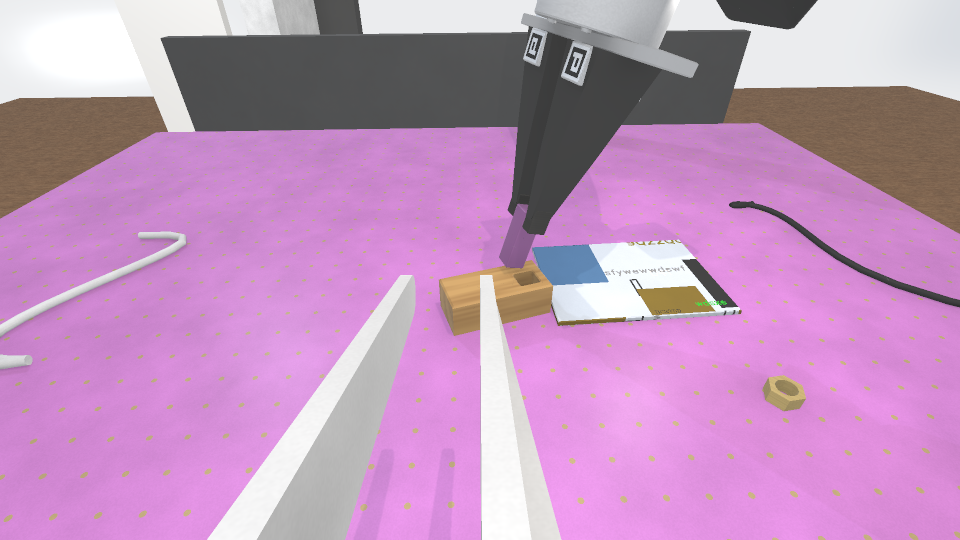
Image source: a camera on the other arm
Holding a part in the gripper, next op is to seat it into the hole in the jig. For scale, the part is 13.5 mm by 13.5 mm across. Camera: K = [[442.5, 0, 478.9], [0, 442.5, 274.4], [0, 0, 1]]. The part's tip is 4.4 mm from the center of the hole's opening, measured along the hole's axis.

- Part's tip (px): [510, 262]
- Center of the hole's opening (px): [526, 277]
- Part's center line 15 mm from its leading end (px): [517, 243]
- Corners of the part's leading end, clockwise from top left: [498, 257], [514, 258], [522, 268], [506, 267]
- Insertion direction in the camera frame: [0.01, 0.82, 0.58]
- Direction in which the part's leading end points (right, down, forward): [-0.27, 0.83, 0.49]
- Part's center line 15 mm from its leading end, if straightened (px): [511, 243]
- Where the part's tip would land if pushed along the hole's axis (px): [510, 268]
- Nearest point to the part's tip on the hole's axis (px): [526, 272]
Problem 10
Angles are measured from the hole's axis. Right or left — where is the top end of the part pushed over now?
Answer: It is pushed over to the right.
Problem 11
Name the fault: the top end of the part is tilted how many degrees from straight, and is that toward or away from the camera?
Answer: 6 degrees away from the camera
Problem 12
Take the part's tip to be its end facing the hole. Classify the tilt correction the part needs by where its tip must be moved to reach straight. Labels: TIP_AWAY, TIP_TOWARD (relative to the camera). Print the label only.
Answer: TIP_AWAY
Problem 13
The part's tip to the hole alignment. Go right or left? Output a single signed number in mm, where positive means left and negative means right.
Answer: -10.9
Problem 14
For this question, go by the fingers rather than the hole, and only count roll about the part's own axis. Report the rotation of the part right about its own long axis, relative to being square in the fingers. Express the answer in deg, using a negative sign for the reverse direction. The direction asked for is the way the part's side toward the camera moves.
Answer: 0
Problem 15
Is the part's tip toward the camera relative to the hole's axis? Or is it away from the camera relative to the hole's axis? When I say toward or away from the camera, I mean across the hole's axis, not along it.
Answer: Away
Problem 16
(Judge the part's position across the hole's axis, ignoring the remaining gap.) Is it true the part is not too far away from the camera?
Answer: No
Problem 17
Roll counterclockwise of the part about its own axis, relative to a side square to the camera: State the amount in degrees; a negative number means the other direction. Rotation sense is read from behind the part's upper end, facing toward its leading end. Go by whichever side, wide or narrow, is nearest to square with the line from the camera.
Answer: +34
